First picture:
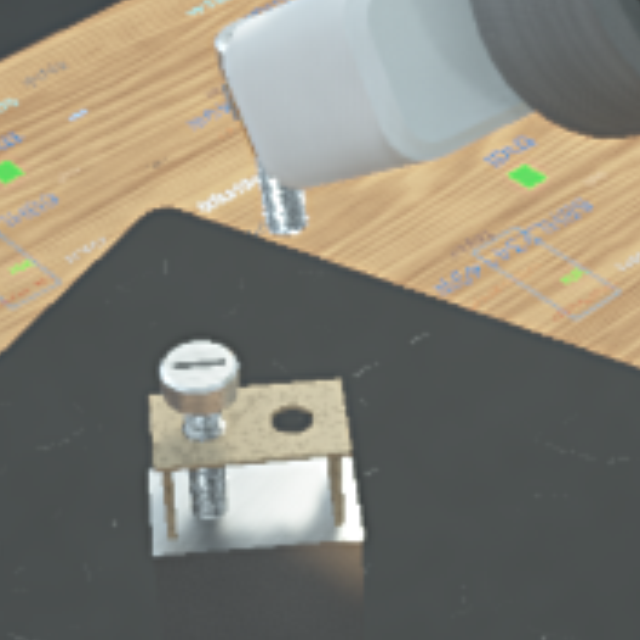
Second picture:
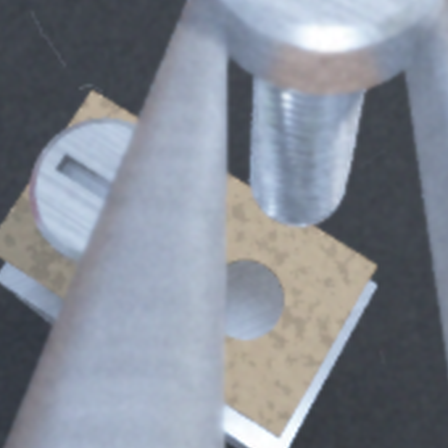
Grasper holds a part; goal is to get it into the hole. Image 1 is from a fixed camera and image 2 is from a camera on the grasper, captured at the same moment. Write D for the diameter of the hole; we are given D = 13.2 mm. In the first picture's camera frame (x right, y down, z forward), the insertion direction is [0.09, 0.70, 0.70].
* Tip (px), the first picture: [287, 226]
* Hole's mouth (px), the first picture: [291, 419]
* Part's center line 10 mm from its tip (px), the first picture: [282, 194]
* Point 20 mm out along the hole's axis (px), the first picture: [290, 368]
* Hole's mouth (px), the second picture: [245, 298]
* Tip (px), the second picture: [297, 183]
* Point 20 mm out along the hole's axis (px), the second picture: [247, 283]
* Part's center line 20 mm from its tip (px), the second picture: [305, 115]
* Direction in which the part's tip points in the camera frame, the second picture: [-0.01, 0.55, 0.84]
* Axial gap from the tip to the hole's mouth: 65.6 mm
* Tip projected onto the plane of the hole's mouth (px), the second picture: [277, 259]
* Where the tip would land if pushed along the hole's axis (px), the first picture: [293, 400]

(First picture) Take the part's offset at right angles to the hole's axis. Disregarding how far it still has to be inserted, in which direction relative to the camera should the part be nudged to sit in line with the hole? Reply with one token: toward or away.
toward

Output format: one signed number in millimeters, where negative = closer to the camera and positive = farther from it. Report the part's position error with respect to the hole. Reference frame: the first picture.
8.5

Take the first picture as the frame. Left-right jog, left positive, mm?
0.7 mm

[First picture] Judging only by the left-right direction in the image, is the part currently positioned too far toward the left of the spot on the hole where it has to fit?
No

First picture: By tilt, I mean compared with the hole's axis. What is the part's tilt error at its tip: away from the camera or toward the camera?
The tip is off by 9° toward the camera.

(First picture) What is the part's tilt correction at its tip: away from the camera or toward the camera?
The tip needs 9° away from the camera.

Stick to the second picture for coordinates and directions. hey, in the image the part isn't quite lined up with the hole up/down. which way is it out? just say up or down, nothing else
up

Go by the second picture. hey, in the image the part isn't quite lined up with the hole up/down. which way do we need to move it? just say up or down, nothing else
down
